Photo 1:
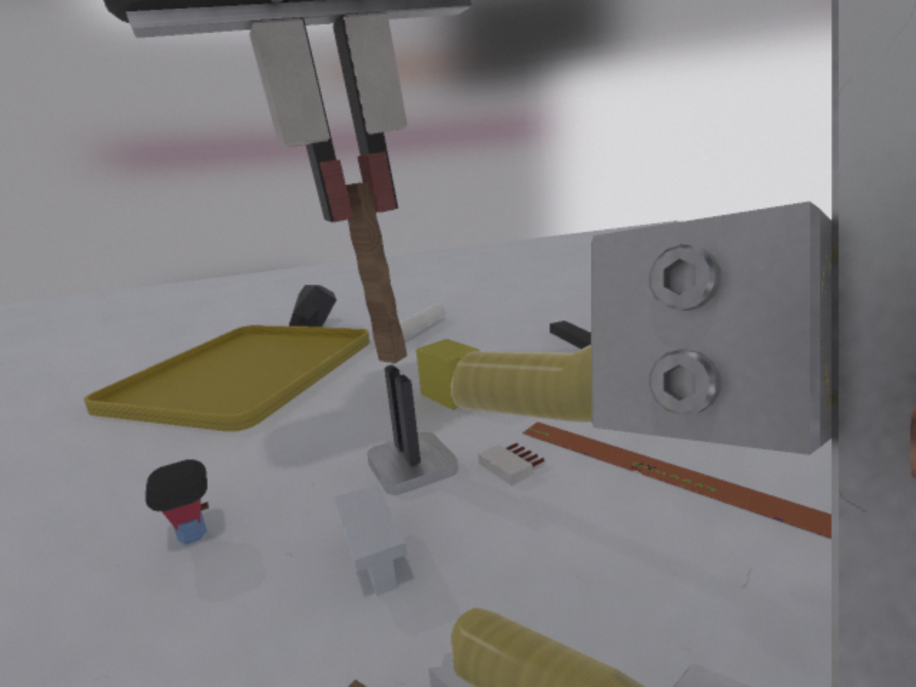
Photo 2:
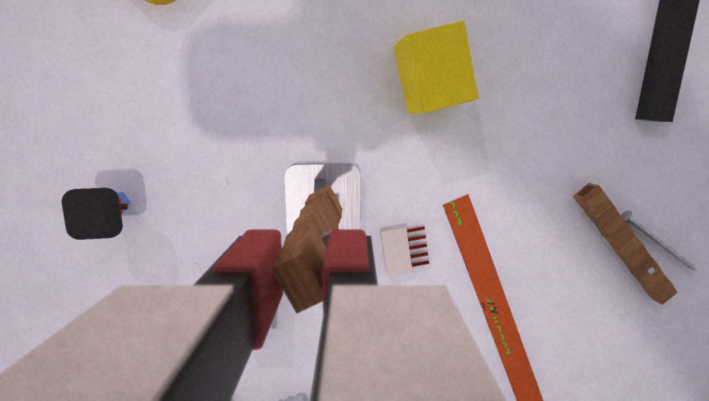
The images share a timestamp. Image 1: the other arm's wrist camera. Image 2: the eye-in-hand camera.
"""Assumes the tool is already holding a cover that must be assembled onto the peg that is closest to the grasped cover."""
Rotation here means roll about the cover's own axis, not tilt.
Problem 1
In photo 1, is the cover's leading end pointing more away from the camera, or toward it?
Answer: away
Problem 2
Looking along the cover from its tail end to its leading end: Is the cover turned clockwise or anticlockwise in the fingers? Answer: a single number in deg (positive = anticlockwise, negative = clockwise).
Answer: 27
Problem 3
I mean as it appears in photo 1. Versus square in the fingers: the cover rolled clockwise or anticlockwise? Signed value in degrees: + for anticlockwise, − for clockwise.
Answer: 27
